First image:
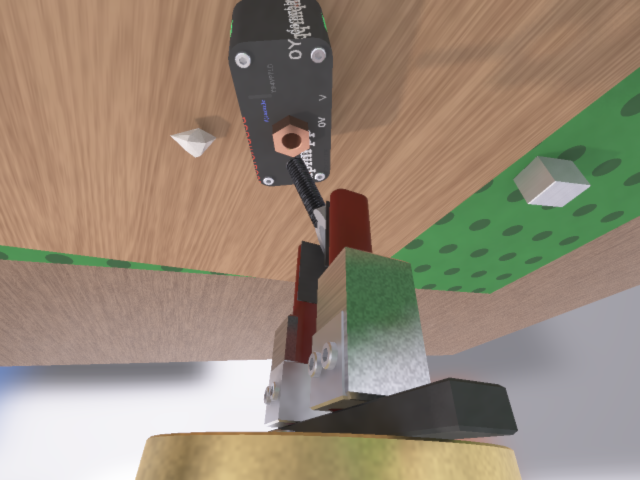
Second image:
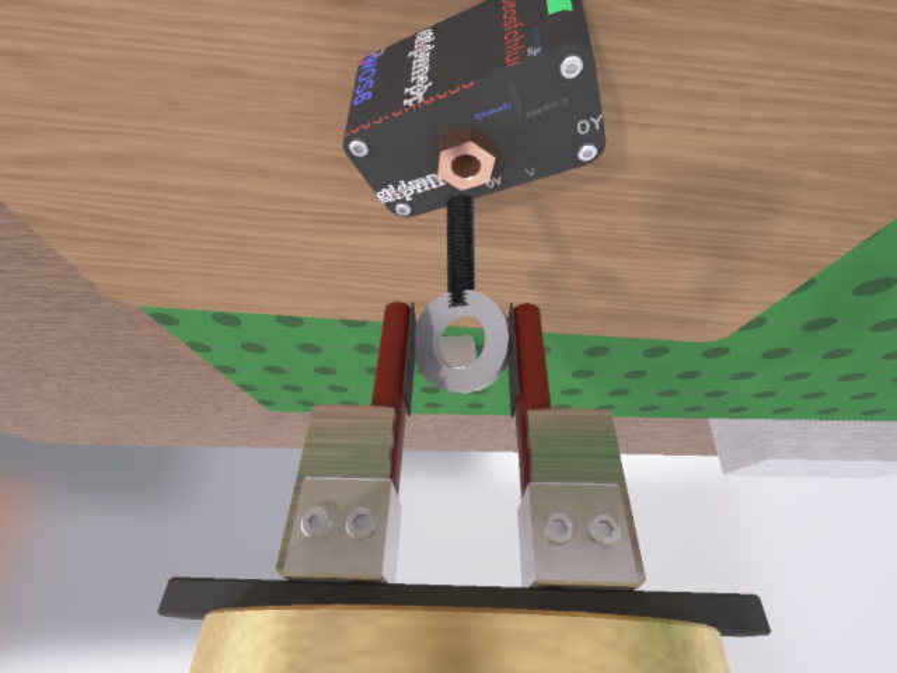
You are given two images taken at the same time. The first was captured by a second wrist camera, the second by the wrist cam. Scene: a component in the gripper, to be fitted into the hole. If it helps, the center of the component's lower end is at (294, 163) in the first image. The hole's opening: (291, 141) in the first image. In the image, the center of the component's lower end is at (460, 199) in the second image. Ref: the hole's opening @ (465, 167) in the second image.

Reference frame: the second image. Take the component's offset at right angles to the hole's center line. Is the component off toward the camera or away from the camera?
away from the camera
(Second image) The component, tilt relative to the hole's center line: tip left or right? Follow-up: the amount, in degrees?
Left, 1.2°
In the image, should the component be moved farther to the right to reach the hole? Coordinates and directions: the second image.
Yes
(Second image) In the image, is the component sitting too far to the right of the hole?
No
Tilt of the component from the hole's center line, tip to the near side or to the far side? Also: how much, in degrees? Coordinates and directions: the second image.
Near side, 17.3°
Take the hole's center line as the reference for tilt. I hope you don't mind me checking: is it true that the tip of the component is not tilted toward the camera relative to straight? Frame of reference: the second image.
No
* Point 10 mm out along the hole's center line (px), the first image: (293, 157)
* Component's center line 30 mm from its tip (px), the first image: (322, 219)
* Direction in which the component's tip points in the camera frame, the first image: [-0.39, -0.82, 0.42]
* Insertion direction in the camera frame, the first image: [-0.11, -0.84, 0.54]
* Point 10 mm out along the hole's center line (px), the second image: (465, 192)
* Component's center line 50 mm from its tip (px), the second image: (462, 377)
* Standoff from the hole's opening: 11.6 mm
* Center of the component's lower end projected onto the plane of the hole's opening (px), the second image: (460, 169)
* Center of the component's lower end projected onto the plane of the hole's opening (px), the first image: (292, 144)
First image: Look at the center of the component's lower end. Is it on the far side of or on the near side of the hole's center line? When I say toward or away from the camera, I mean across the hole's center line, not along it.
Far side
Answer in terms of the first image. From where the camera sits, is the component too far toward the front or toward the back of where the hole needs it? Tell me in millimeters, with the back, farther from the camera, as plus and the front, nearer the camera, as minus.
+1.7 mm
